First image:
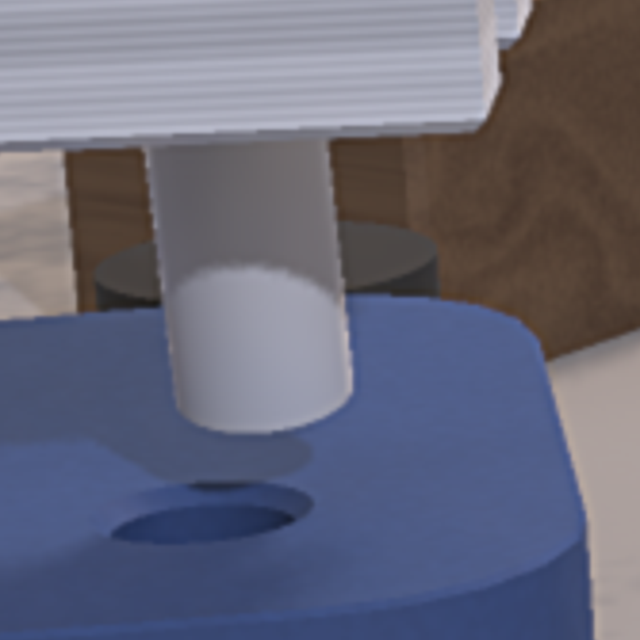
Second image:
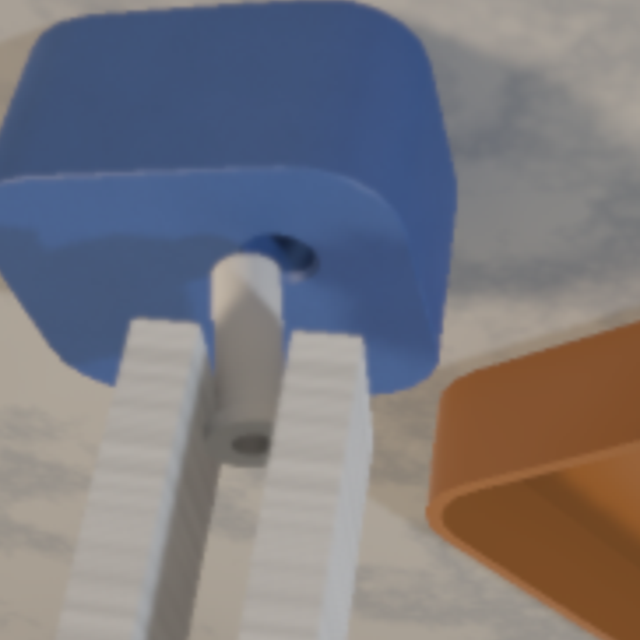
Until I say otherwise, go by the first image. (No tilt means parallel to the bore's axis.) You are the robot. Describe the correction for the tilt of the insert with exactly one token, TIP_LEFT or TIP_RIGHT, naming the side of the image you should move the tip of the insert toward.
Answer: TIP_LEFT
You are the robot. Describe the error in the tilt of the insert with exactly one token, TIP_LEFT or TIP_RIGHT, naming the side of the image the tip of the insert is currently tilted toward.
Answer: TIP_RIGHT
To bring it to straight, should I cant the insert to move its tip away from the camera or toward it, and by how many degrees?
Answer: Tip toward the camera, 11.8°
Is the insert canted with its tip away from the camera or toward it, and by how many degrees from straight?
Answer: Tip away from the camera, 11.8°
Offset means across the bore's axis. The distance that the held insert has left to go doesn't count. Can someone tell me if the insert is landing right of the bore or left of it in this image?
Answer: It's landing right of it.
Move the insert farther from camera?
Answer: No
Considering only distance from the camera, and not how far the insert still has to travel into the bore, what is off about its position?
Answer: It is too far from the camera
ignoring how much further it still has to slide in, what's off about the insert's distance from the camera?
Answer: it's too far
